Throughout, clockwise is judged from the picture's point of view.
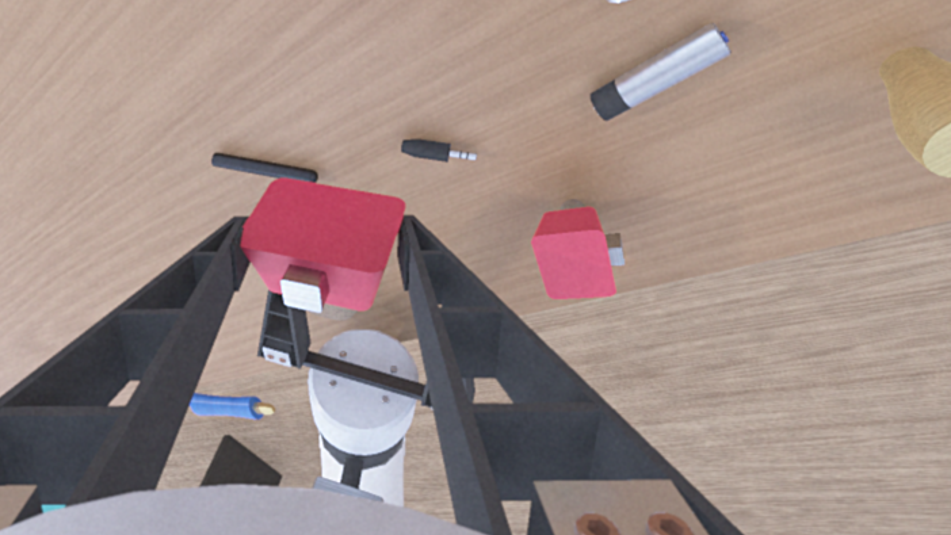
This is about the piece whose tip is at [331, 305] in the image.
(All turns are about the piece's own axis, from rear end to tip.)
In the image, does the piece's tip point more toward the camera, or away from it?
Away
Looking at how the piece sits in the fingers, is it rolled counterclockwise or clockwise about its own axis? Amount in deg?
17° clockwise
